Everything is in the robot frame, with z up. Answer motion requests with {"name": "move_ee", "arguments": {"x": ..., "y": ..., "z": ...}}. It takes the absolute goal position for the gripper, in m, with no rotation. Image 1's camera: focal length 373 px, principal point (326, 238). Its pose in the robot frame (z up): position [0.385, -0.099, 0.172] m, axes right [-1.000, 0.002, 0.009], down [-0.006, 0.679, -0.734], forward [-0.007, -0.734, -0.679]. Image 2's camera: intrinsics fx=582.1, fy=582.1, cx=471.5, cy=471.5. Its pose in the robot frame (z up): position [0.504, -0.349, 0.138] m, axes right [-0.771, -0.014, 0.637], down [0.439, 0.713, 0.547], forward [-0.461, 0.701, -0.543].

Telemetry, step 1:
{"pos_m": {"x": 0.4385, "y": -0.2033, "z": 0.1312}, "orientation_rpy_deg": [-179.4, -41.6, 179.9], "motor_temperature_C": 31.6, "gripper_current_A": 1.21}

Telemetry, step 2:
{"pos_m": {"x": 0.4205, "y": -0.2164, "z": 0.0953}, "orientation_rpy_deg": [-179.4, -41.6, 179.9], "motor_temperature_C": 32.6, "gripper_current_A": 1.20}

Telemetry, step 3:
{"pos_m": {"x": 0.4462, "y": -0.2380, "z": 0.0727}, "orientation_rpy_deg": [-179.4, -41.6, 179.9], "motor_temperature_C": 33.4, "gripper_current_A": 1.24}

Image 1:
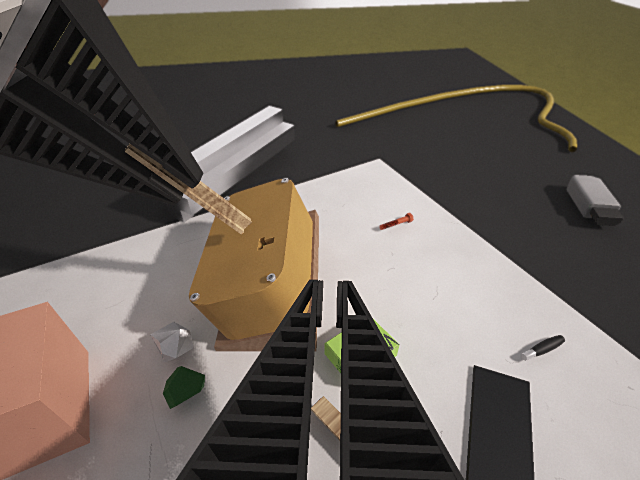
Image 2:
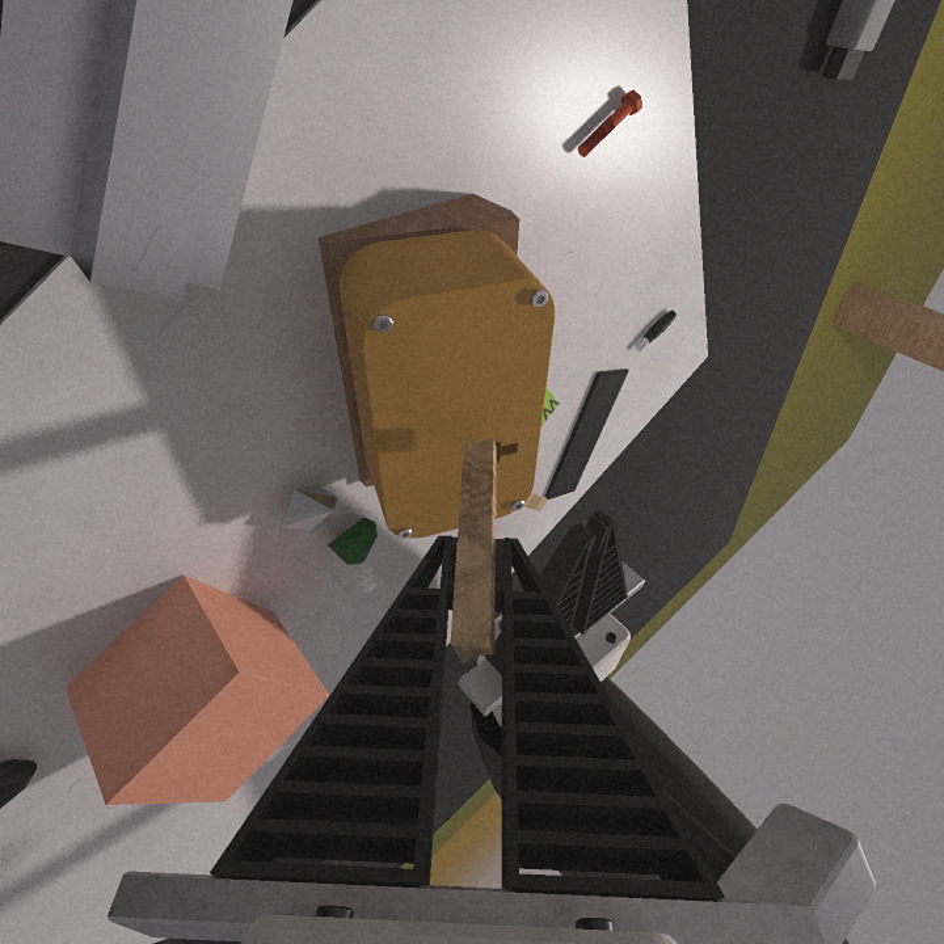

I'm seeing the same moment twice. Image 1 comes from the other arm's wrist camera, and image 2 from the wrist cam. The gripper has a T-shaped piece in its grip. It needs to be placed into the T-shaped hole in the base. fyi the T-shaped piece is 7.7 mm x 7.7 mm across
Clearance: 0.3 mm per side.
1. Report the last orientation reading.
[-179.4, -41.6, 179.9]
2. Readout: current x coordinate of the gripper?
0.4462
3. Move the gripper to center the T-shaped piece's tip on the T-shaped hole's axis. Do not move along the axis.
{"name": "move_ee", "arguments": {"x": 0.4373, "y": -0.2281, "z": 0.0760}}
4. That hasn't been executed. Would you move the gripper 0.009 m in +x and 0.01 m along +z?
{"name": "move_ee", "arguments": {"x": 0.4552, "y": -0.2380, "z": 0.0827}}
